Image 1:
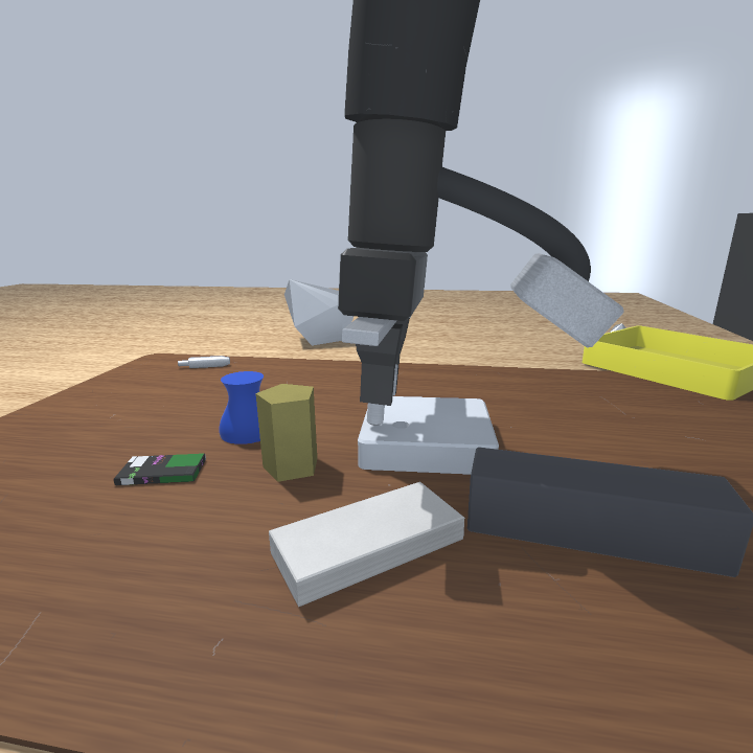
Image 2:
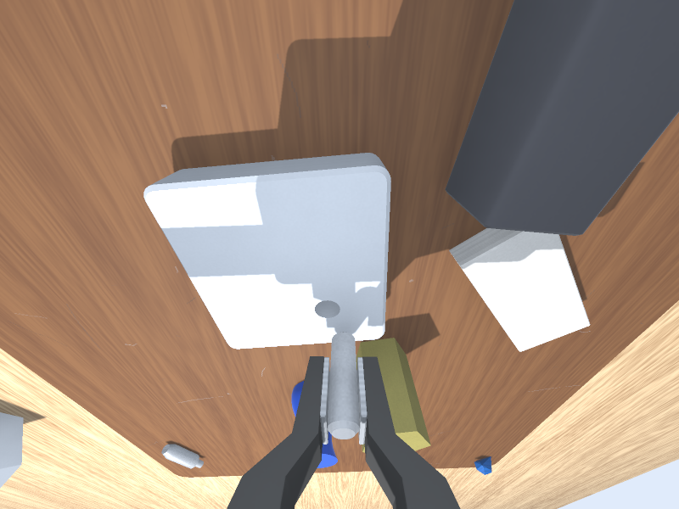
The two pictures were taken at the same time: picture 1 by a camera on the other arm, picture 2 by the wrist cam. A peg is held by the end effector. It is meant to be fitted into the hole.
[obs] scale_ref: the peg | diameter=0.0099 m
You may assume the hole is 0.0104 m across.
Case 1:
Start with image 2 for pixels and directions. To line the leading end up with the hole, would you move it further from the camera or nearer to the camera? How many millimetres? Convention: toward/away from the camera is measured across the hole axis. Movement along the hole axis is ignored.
Nearer, 15 mm
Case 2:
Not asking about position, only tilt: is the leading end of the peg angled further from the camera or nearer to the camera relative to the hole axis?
Further
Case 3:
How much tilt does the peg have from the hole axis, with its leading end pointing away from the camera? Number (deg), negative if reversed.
4
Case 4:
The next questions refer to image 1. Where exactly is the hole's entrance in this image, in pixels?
[400, 424]
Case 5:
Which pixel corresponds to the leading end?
[374, 423]
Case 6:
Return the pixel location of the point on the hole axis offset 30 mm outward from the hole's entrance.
[401, 377]
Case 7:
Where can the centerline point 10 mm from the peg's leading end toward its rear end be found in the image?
[376, 407]
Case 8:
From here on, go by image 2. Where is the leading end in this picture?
[343, 337]
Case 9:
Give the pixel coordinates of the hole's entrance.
[327, 309]
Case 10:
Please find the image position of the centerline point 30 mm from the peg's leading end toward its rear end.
[343, 412]
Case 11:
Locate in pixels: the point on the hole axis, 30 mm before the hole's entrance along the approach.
[325, 384]
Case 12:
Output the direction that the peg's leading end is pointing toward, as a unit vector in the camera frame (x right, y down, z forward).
[0.01, -0.50, 0.86]
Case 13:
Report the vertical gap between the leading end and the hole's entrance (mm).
3 mm
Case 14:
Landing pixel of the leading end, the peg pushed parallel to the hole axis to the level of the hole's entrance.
[343, 332]
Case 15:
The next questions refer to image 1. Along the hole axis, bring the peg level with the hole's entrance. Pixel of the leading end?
[374, 427]
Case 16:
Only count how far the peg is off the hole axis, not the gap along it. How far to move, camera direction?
4 mm away from the camera.
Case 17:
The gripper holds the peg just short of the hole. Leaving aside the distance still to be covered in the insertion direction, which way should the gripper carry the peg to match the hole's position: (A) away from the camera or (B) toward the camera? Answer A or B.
A
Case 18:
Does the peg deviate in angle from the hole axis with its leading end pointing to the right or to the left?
Left
